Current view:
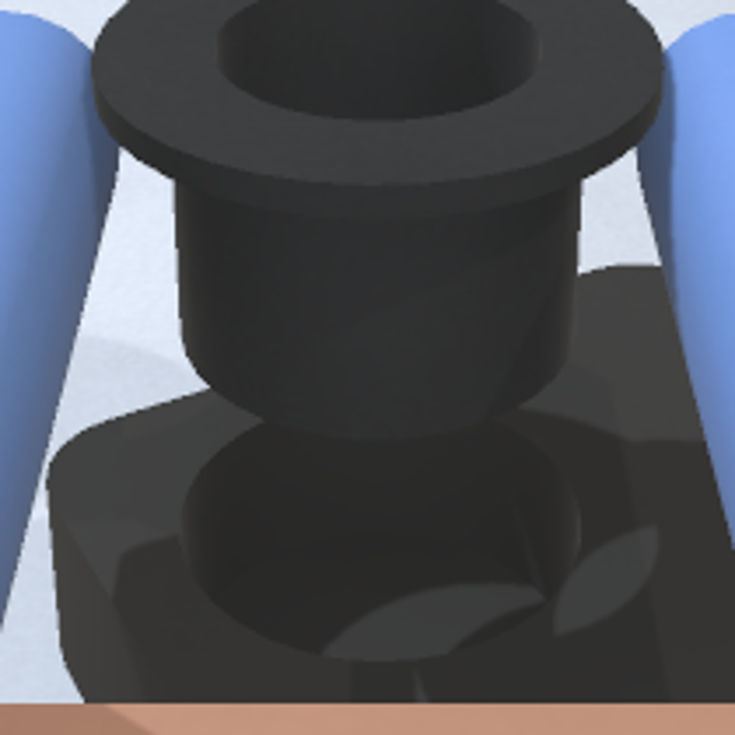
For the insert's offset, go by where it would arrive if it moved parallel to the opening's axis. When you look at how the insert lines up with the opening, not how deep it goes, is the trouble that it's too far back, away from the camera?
Yes
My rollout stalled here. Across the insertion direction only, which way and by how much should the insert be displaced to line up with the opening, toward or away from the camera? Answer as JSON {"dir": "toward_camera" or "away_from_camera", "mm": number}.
{"dir": "toward_camera", "mm": 4.5}
